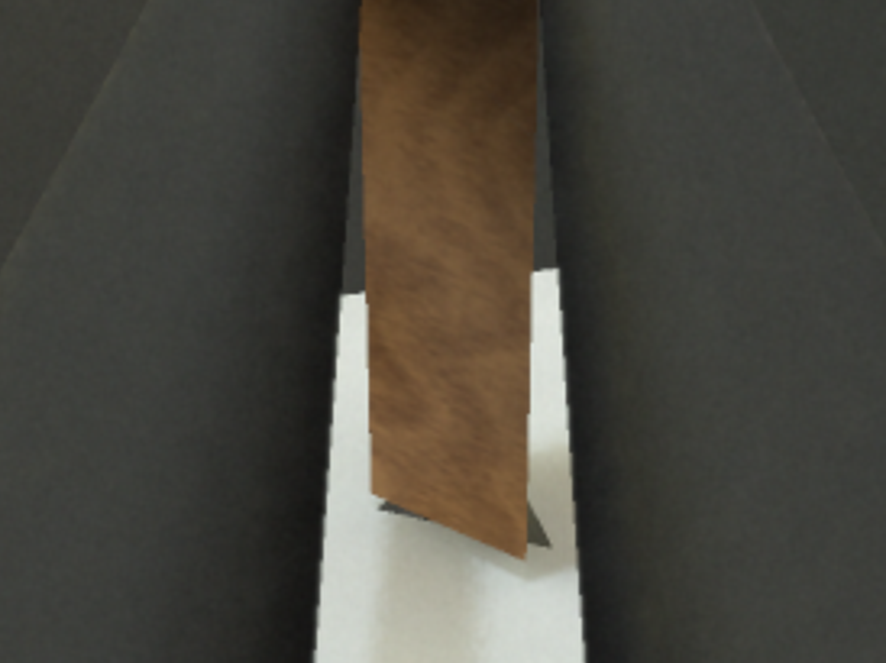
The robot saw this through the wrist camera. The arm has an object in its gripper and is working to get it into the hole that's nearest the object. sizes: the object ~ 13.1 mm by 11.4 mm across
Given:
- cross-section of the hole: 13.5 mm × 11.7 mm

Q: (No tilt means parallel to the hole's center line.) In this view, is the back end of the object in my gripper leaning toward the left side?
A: Yes
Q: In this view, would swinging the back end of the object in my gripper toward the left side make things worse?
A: Yes
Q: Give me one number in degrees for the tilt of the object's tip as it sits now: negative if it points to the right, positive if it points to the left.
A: -7°
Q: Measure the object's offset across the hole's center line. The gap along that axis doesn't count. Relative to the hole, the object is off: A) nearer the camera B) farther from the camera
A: A
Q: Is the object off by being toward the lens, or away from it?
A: Toward the lens, 2.3 mm.
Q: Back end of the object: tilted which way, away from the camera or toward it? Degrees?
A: Toward the camera, 3°
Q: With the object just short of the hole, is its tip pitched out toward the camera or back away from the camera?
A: Back away from the camera
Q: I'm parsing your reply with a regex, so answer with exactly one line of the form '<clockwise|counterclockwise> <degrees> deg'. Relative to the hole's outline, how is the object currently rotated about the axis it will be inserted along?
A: clockwise 20 deg
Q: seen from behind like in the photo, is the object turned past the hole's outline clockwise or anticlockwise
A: clockwise
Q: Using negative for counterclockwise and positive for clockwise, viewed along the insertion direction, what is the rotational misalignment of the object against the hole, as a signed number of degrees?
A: +20°
